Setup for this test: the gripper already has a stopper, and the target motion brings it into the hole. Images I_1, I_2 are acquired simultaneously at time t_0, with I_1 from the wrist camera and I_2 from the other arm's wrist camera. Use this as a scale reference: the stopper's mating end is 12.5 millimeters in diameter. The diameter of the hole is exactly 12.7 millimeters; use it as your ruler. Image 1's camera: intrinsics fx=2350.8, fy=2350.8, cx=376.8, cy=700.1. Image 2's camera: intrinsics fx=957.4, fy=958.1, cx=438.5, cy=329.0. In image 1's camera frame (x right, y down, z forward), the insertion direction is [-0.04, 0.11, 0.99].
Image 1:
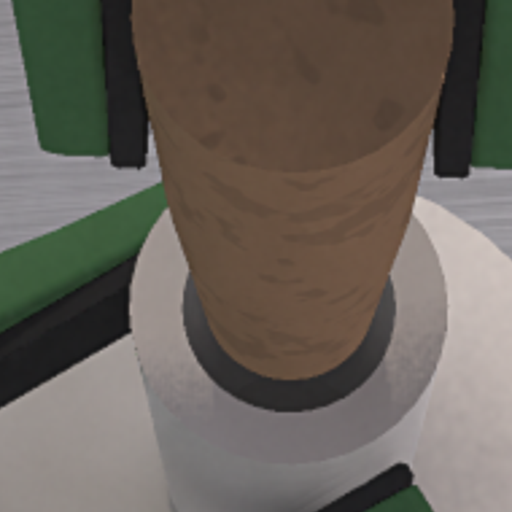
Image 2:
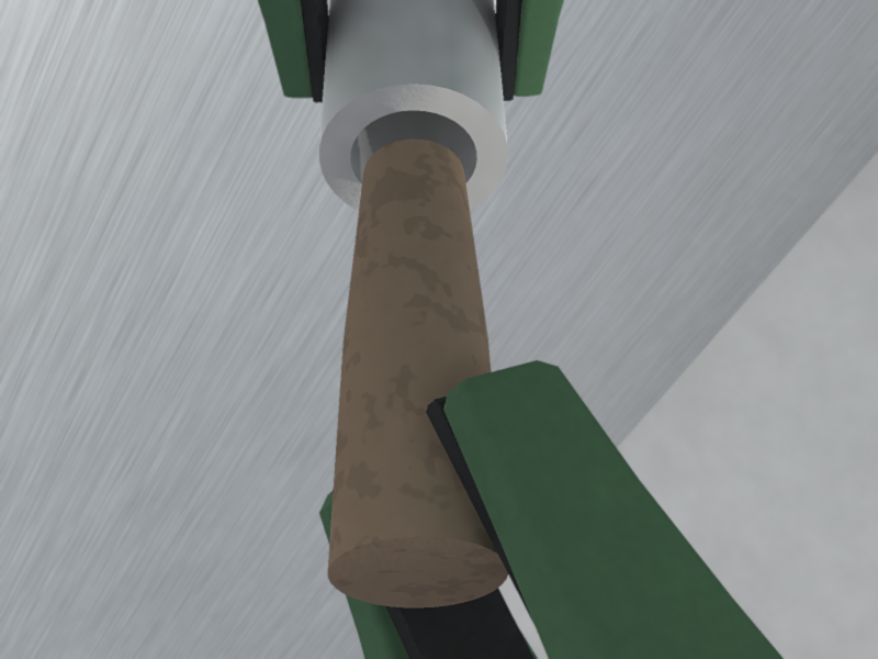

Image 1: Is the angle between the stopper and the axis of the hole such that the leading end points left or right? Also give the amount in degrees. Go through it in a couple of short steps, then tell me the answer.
Leading end at (289, 296)
30 mm back along its center line: (291, 111)
If it were straight, that would be at (291, 111)
The difference has a component of 0.0 px left
At about 21.98 px/mm, that's 0.0 / 21.98 = 0.0 mm
Its tail end leans asin(0.0 / 30) = 0° that way
Final answer: 0 deg

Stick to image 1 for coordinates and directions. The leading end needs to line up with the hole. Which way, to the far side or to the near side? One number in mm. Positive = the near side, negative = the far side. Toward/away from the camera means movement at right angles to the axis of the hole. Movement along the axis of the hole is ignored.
0.0
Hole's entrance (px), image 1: (289, 307)
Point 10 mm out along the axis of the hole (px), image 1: (289, 257)
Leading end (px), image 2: (414, 177)
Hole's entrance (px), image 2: (413, 159)
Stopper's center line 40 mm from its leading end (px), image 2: (418, 563)
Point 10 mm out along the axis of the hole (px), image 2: (414, 234)
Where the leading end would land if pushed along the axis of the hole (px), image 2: (413, 159)
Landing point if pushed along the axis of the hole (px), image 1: (289, 307)

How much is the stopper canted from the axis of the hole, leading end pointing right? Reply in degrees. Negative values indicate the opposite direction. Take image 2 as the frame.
0
